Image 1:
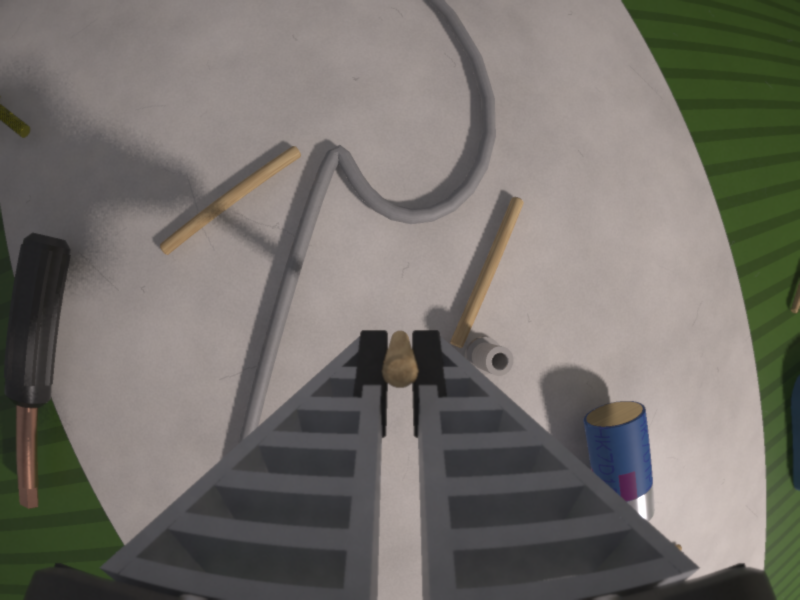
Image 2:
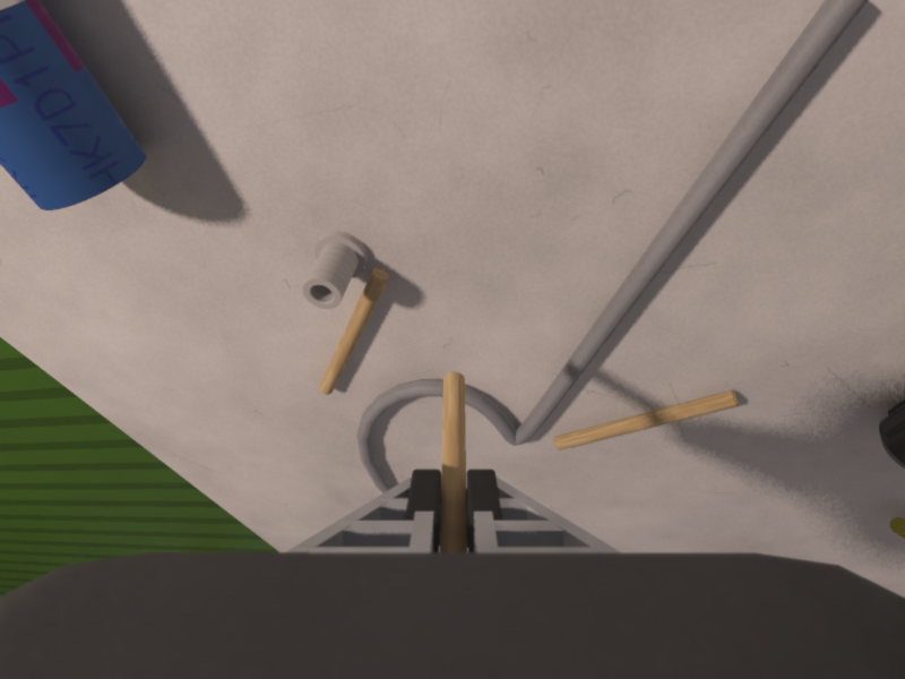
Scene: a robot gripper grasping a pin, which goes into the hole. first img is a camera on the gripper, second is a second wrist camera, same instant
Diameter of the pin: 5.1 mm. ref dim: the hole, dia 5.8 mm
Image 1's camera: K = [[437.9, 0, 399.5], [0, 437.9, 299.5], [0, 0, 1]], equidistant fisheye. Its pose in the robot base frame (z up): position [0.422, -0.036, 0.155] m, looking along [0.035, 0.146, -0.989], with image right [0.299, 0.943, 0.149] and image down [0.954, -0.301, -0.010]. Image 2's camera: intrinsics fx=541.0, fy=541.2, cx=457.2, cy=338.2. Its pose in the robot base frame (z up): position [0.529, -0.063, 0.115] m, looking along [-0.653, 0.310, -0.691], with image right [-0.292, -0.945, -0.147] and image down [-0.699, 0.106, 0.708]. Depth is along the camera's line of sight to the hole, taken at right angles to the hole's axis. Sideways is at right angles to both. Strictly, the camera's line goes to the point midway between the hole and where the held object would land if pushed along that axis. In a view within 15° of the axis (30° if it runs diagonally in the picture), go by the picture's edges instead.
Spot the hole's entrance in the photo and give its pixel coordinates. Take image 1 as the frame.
[499, 361]

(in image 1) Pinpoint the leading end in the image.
[400, 339]

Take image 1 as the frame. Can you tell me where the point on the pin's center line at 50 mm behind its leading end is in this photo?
[400, 362]

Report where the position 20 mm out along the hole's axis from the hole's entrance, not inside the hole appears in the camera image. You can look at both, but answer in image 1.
[524, 369]

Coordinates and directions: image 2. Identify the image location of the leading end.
[454, 376]

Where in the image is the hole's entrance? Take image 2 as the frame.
[321, 294]

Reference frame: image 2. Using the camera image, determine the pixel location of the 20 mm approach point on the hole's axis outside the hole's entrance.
[293, 351]

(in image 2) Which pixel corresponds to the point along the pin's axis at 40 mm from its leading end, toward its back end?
[453, 539]

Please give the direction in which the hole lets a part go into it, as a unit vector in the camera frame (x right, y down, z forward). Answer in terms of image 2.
[0.15, -0.71, 0.69]

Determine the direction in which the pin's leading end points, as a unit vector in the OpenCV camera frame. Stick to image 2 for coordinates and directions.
[0.00, -0.72, 0.70]

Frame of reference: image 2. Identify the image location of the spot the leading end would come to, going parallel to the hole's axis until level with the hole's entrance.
[462, 335]

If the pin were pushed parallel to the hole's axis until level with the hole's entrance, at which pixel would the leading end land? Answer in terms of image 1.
[393, 335]

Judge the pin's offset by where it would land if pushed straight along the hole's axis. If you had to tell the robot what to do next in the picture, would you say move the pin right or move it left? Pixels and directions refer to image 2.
I'd say move it left.

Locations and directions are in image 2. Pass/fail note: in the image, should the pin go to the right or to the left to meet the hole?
To the left
